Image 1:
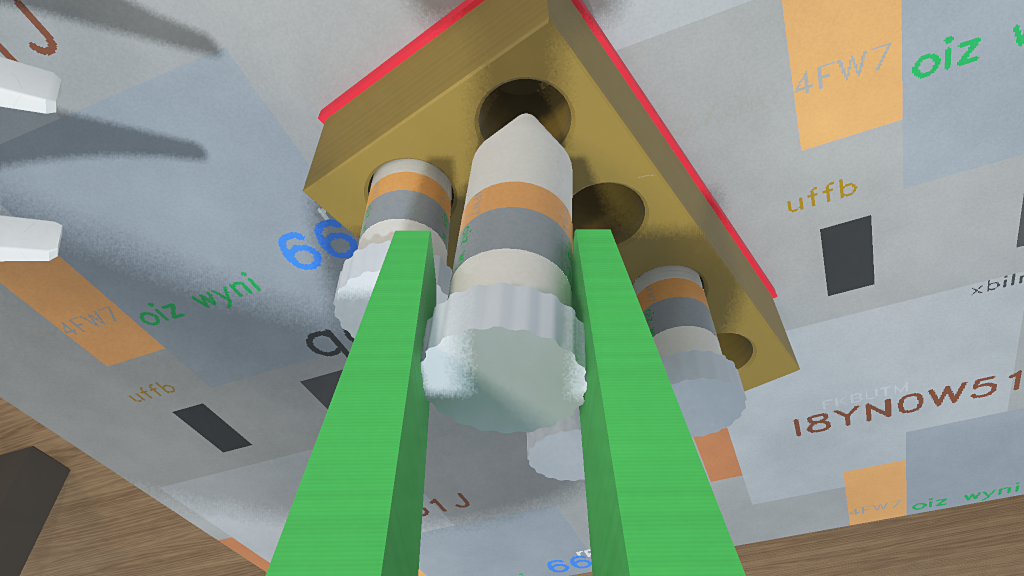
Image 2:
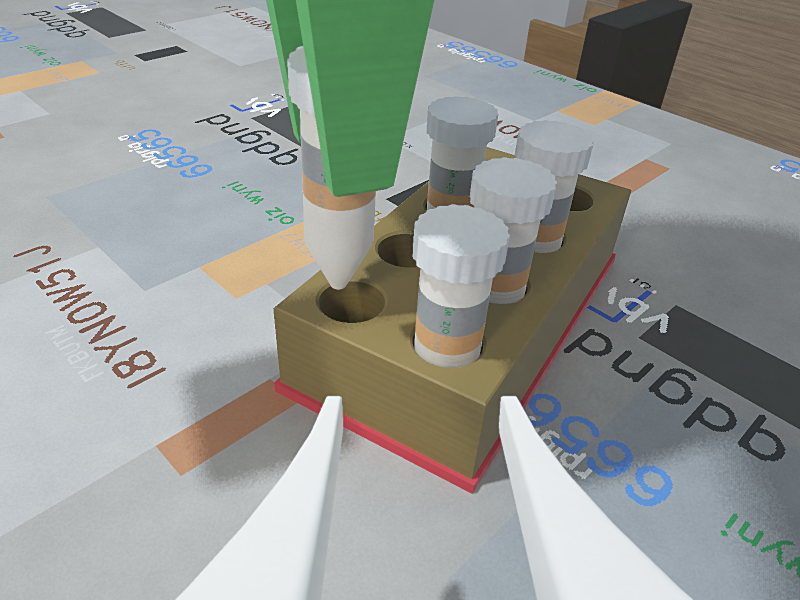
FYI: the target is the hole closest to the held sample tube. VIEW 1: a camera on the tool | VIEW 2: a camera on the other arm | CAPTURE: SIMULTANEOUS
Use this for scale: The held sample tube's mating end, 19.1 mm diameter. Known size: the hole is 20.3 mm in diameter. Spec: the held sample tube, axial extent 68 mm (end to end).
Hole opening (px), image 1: (525, 123)
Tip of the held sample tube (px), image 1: (526, 123)
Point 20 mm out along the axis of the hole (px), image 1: (527, 177)
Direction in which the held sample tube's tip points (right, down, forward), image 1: [0.06, -0.70, 0.71]
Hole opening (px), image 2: (351, 299)
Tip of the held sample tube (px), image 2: (338, 283)
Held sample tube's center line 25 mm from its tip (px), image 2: (339, 215)
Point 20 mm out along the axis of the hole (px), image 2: (351, 244)
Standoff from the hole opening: 6.9 mm
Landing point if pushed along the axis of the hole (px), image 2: (338, 302)
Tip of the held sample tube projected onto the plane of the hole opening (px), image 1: (525, 106)

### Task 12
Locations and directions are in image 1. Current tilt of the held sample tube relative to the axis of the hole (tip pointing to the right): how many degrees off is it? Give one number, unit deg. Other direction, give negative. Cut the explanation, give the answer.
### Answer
4

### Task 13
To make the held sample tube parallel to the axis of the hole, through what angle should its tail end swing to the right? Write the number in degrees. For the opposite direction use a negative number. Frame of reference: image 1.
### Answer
4

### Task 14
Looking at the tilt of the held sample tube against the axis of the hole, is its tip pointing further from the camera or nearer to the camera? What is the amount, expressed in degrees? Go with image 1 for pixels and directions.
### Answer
0 degrees

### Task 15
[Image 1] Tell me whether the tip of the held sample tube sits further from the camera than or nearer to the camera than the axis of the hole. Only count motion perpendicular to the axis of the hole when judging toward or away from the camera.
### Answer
Nearer

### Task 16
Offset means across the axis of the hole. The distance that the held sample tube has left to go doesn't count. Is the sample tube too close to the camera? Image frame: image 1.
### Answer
Yes.
